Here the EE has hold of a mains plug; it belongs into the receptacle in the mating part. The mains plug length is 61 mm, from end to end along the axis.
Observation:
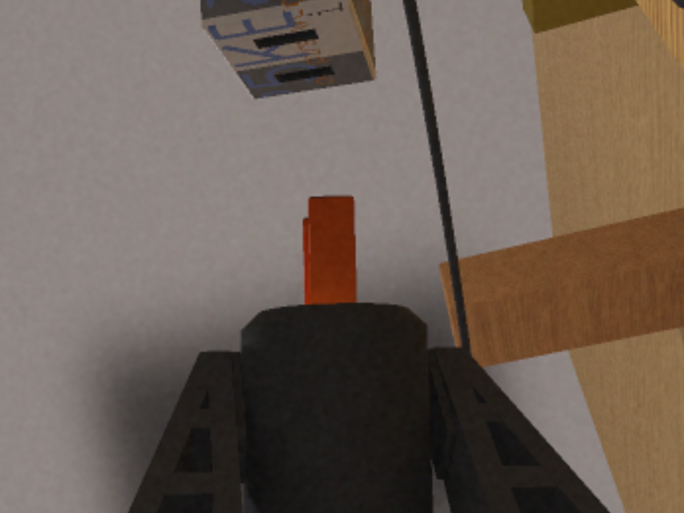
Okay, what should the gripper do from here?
Swing the mains plug's back end 2° right, pivoting on its leading end. Twist it 14° counterclockwise, as seen from its back end. Move the mains plug 2.9 mm left and 14.1 mm closer to the camera. Then slide it straight in.

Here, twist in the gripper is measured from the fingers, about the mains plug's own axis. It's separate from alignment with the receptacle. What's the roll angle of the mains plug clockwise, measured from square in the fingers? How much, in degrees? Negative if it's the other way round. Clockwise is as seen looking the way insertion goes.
-3

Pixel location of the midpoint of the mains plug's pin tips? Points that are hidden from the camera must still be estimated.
[326, 207]

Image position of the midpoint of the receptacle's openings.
[295, 57]

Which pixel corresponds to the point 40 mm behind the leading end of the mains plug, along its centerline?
[334, 484]

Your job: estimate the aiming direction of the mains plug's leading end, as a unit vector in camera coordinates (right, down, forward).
[-0.02, -1.00, 0.08]

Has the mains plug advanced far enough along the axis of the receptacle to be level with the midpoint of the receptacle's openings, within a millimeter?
No

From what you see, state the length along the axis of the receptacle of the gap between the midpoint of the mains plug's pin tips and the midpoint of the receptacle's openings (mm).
17.1 mm

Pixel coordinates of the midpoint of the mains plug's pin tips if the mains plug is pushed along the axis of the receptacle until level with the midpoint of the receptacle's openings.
[319, 93]
